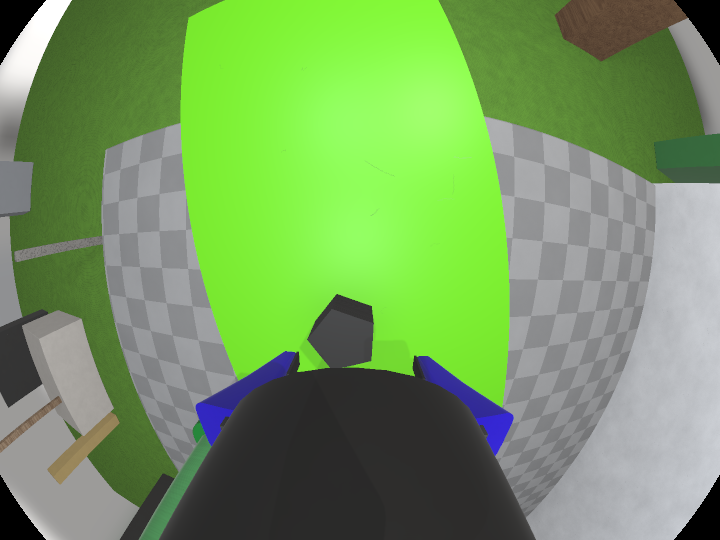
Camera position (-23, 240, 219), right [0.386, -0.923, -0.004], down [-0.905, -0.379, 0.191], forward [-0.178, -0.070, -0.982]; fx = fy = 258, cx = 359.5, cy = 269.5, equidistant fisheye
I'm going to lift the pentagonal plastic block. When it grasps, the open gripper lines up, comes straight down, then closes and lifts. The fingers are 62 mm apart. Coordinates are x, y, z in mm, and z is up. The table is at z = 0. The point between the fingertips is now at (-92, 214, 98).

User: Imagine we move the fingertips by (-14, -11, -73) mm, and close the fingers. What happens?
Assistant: A finger hits the pentagonal plastic block on the way in.

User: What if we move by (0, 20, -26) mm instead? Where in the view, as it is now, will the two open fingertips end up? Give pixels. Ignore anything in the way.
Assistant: (280, 325) and (377, 330)

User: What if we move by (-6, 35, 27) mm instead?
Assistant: (218, 366) and (347, 380)
